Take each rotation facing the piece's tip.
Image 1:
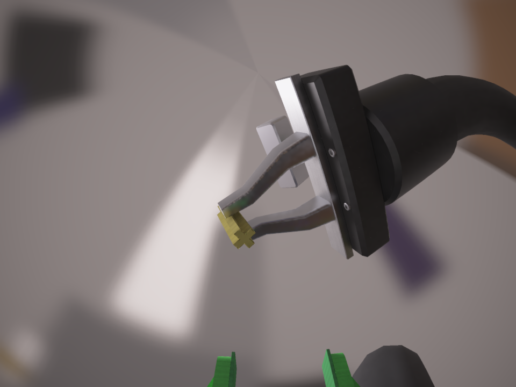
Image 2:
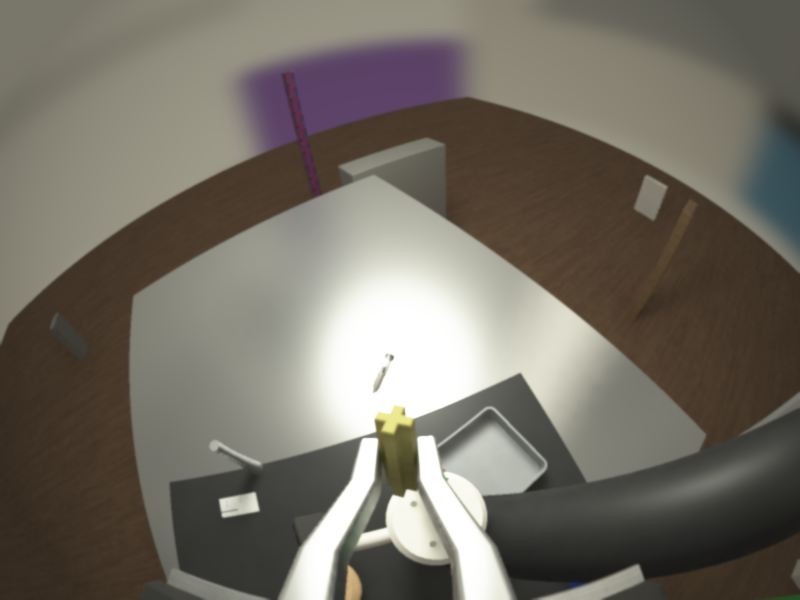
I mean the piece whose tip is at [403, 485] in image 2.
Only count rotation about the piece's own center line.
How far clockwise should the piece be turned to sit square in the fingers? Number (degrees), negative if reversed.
17
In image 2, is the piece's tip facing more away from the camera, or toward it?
Away
